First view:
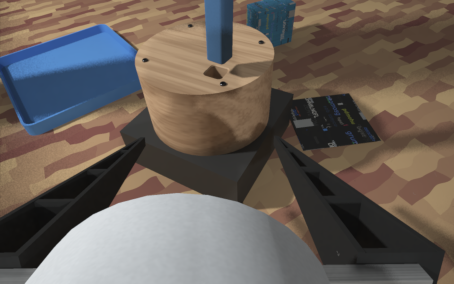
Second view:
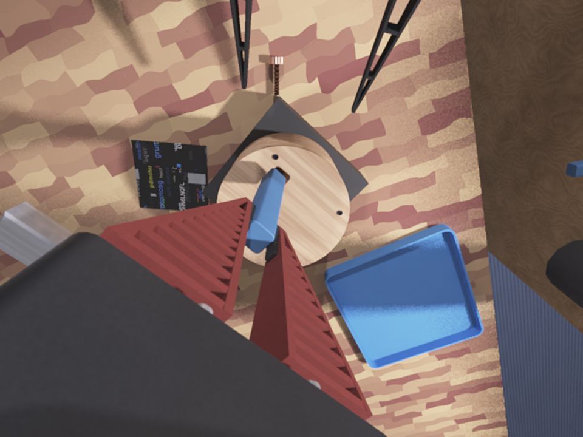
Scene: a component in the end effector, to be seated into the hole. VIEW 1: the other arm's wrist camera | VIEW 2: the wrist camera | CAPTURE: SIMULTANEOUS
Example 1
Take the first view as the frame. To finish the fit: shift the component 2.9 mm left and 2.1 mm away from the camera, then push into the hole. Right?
No. Tilt the component's back end 2° left, pivoting on its tip. Roll it 3° counterclockwise, as seen from its back end. Then make that move, and guide it straight in.
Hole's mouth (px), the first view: (216, 71)
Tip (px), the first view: (219, 58)
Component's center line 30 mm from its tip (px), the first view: (219, 13)
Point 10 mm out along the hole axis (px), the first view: (215, 59)
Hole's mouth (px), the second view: (277, 177)
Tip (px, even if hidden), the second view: (273, 179)
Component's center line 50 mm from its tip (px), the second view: (266, 204)
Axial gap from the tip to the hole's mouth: 11.9 mm
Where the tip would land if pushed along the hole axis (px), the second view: (274, 174)
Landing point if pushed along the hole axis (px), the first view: (220, 73)
